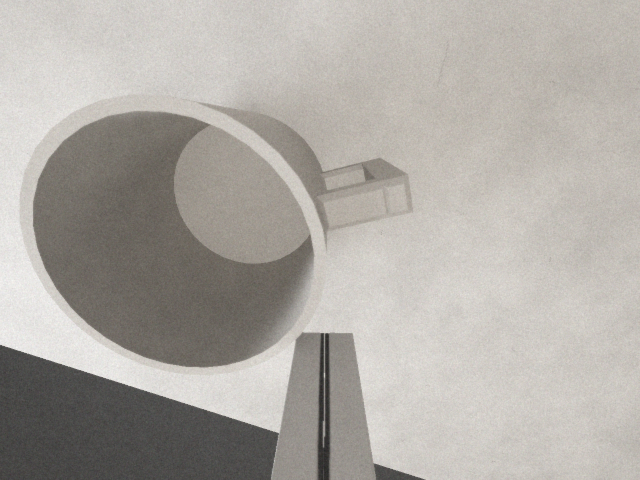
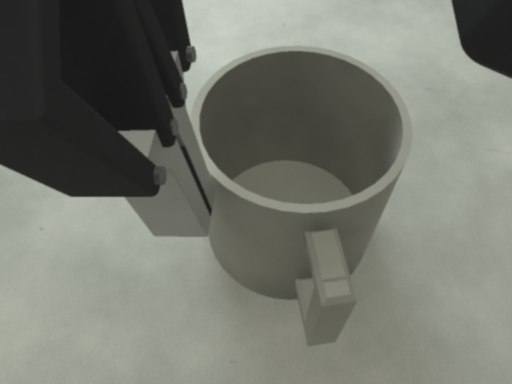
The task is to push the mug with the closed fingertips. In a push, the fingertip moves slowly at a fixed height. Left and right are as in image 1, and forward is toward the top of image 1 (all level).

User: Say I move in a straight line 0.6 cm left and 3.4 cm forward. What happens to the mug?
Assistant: It slides, and turns counterclockwise by about 25° (seen from above).

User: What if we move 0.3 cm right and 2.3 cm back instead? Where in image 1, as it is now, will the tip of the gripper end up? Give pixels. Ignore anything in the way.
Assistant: (331, 398)

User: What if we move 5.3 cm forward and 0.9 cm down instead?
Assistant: (325, 200)
